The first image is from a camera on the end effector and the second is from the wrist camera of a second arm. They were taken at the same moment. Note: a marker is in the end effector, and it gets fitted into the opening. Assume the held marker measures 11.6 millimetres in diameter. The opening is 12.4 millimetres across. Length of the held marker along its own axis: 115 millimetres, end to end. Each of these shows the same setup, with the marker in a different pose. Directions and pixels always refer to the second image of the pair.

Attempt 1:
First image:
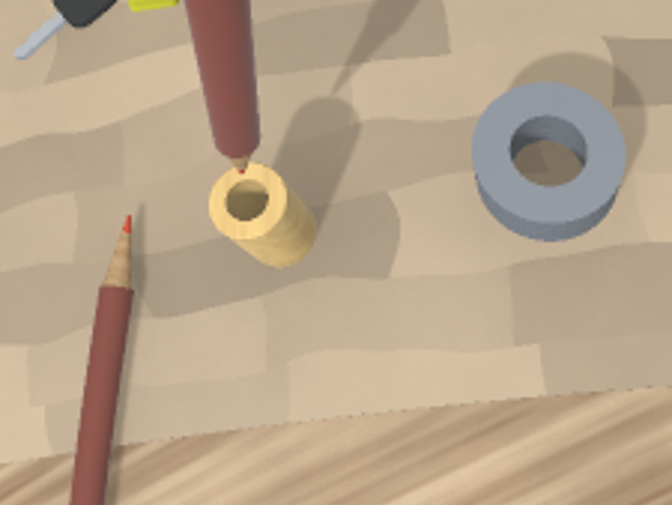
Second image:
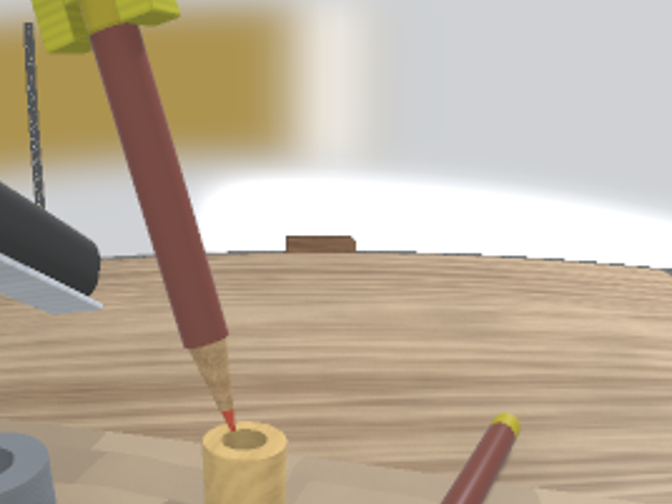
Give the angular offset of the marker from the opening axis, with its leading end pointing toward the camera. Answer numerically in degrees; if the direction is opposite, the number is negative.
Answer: 4.1
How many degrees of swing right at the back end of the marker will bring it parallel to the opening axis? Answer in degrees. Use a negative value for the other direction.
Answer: 14.4
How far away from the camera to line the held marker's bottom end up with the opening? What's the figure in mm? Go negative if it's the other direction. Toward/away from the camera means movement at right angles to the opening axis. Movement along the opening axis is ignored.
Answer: 5.6
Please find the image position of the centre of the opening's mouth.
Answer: [244, 439]

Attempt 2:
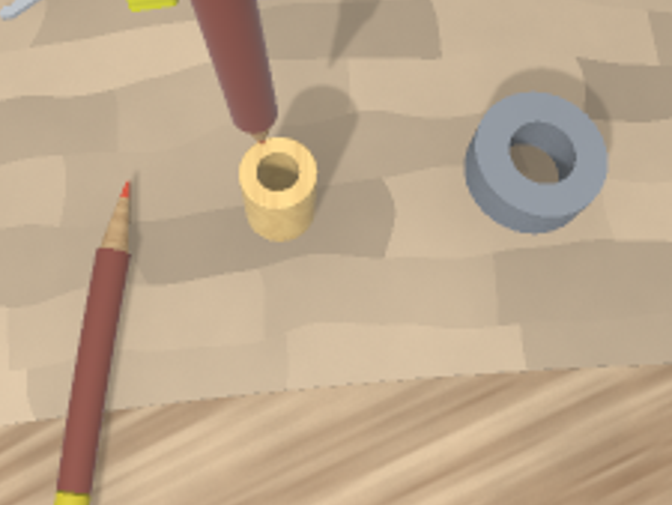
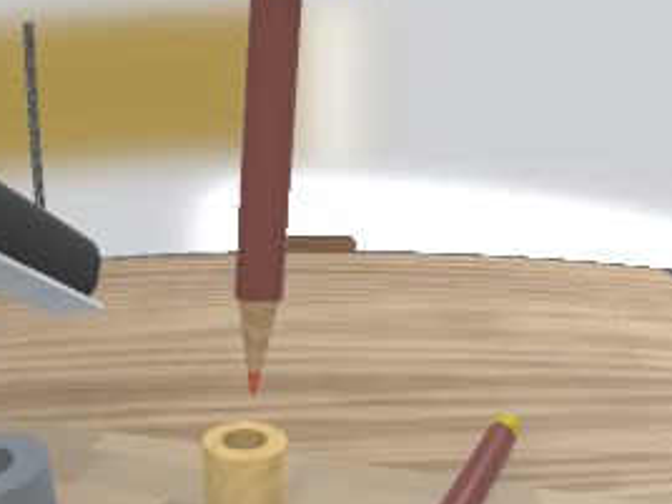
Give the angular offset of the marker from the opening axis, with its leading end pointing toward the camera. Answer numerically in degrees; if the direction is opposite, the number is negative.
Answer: 2.8
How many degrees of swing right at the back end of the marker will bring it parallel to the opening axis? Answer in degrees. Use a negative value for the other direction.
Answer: -3.6
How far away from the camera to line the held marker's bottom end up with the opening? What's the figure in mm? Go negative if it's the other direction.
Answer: 4.5
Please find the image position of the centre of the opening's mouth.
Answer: [244, 439]

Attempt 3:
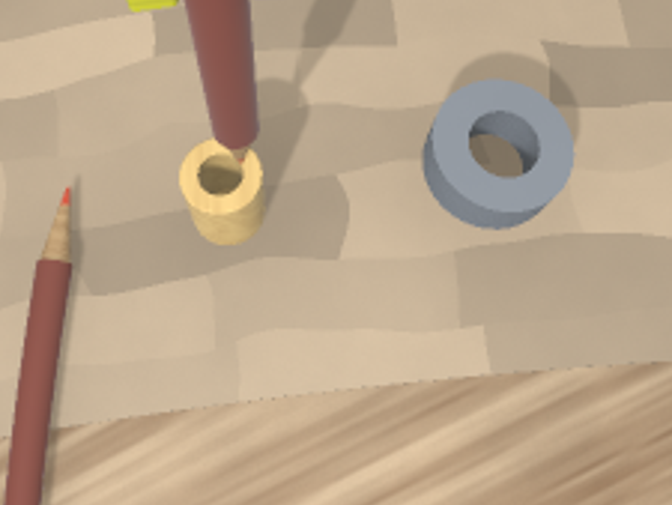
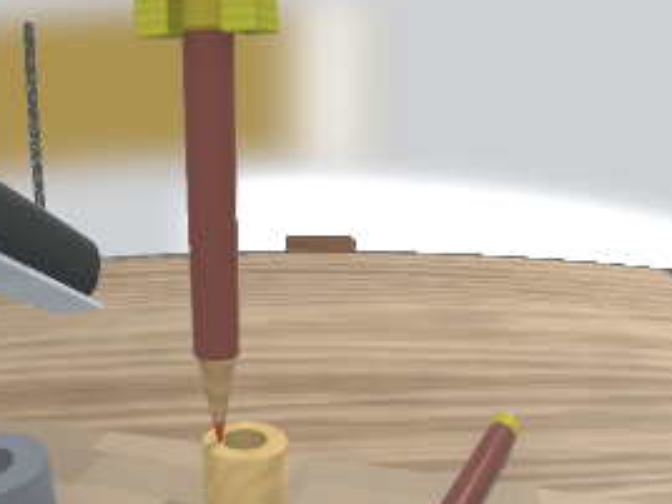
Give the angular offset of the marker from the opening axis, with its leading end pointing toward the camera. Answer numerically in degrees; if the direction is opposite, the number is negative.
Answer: -0.5
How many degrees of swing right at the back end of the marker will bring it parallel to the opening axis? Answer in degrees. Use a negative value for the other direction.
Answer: 0.2
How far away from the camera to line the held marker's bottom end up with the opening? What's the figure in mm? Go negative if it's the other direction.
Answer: 1.0
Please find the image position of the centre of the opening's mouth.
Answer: [244, 439]

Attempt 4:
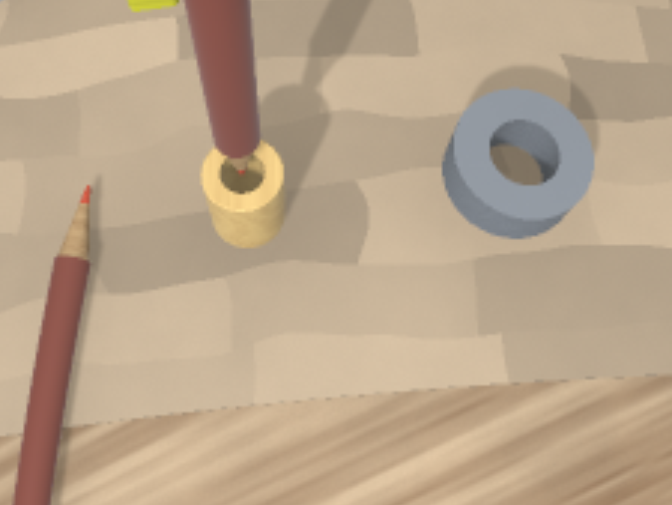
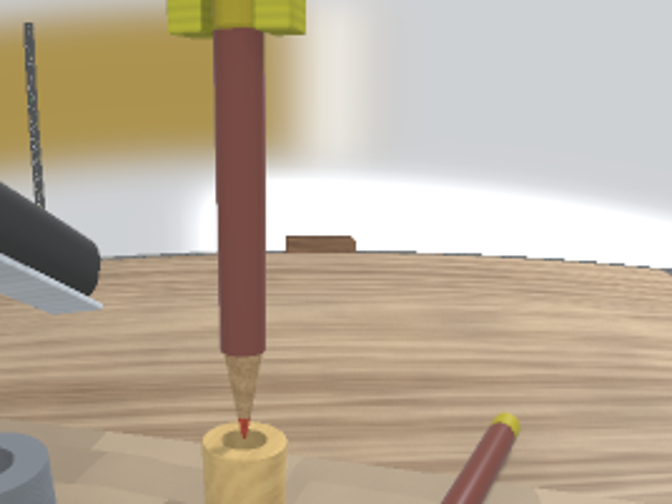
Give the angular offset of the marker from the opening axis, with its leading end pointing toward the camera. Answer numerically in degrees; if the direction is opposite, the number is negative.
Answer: 0.0
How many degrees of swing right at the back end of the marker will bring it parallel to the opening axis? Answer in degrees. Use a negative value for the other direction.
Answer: 0.1
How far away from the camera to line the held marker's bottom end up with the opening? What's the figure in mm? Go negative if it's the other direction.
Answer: -0.2
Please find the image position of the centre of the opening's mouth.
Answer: [244, 439]
